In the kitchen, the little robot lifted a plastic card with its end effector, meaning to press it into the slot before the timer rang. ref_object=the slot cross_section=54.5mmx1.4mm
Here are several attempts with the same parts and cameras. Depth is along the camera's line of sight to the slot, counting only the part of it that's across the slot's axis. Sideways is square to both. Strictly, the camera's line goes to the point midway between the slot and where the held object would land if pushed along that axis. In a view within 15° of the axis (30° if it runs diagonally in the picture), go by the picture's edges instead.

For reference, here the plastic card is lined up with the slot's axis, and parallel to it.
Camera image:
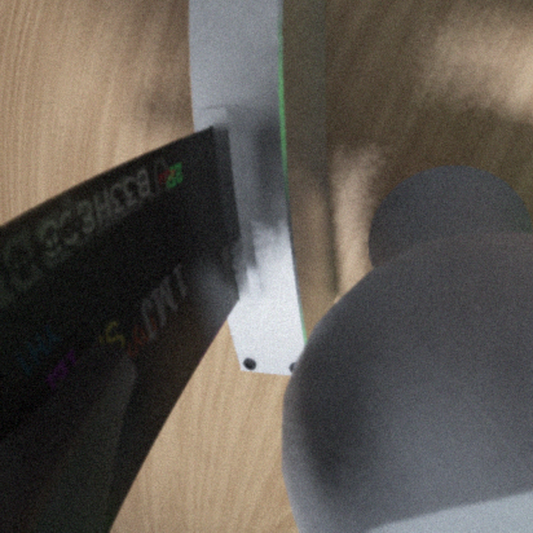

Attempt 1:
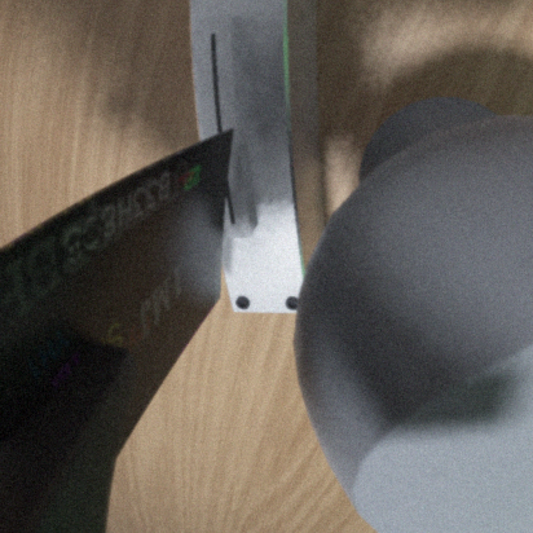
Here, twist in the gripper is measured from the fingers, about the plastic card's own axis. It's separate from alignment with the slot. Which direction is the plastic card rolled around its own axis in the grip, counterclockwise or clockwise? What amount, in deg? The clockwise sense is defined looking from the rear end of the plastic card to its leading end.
clockwise, 14°

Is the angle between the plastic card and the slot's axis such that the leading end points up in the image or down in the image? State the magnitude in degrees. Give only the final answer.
down, 3°

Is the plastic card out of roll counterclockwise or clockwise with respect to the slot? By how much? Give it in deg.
clockwise, 14°

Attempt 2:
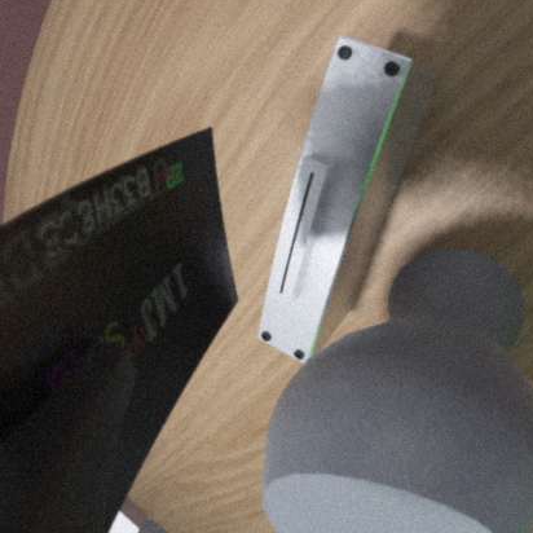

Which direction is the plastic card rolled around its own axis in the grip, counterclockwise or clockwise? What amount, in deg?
0°

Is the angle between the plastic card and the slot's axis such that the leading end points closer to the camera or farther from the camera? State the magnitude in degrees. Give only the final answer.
farther, 10°

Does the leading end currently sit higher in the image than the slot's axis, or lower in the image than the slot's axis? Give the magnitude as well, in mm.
higher, 17 mm

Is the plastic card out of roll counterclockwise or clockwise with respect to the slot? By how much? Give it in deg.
counterclockwise, 19°

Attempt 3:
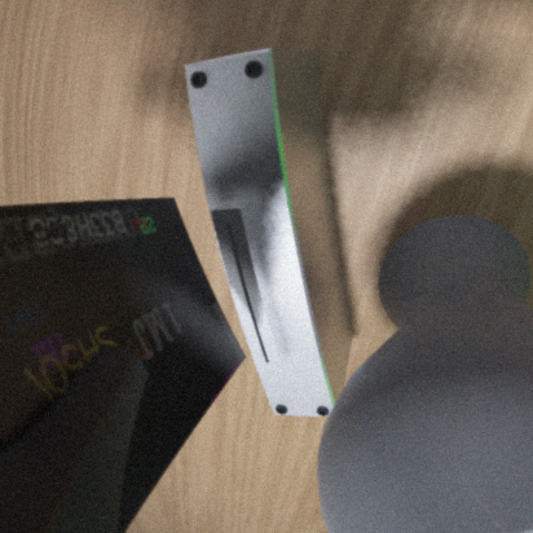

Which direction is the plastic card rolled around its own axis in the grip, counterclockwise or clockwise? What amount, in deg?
counterclockwise, 24°

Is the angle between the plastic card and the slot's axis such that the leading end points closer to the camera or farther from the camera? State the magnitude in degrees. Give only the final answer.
farther, 17°

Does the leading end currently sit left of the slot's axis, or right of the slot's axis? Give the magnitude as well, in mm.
left, 15 mm

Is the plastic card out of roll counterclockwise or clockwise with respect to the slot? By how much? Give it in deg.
counterclockwise, 18°

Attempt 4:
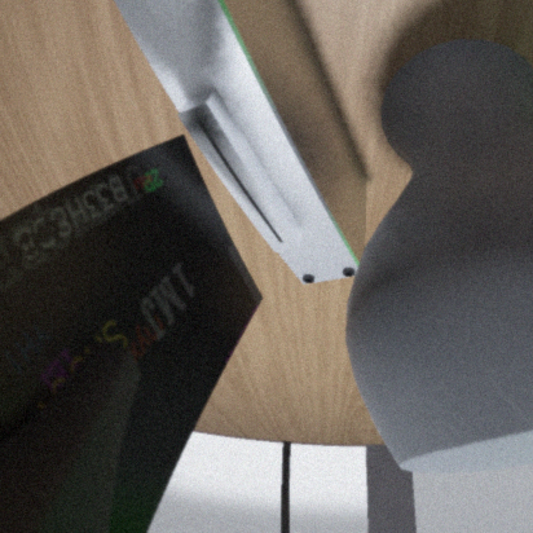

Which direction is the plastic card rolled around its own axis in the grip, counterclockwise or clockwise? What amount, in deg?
counterclockwise, 20°

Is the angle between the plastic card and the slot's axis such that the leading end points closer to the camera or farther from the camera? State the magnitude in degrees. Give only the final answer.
farther, 22°

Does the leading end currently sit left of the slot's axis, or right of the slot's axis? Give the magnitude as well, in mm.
left, 4 mm

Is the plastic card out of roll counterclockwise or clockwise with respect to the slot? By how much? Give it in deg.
counterclockwise, 5°

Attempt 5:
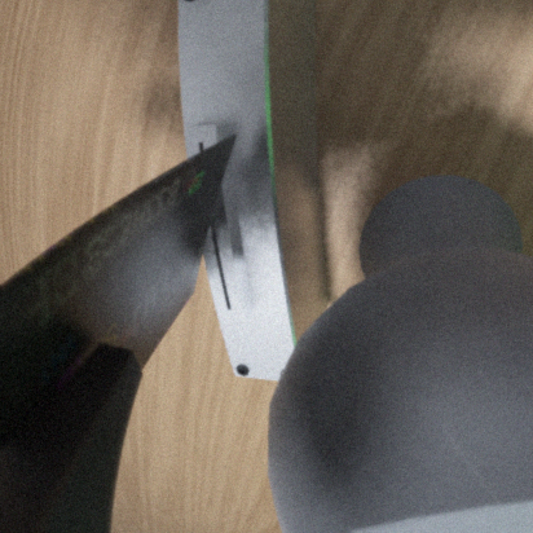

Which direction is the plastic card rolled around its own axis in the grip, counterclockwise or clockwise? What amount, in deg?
clockwise, 25°

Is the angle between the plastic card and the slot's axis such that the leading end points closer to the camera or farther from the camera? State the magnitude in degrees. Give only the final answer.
farther, 3°

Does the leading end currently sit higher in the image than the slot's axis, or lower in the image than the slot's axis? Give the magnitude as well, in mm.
higher, 3 mm

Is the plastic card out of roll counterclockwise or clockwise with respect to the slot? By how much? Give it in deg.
clockwise, 25°

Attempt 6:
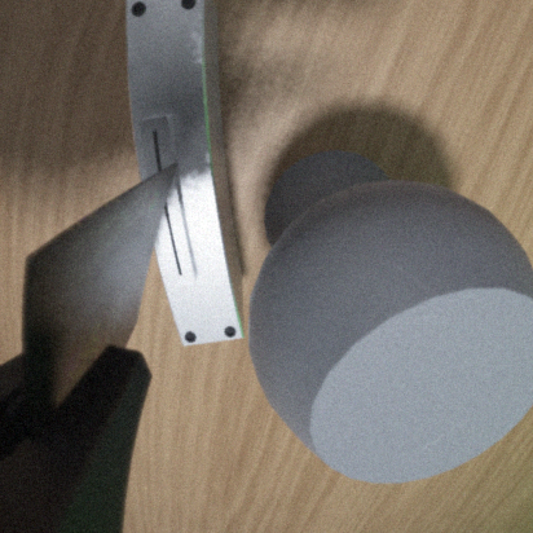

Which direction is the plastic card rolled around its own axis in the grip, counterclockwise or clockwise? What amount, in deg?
clockwise, 24°

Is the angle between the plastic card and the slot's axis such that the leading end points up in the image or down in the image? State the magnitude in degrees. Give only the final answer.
down, 7°

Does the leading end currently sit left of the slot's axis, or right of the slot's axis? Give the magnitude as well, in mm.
left, 1 mm

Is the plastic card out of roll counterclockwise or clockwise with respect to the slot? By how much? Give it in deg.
clockwise, 27°
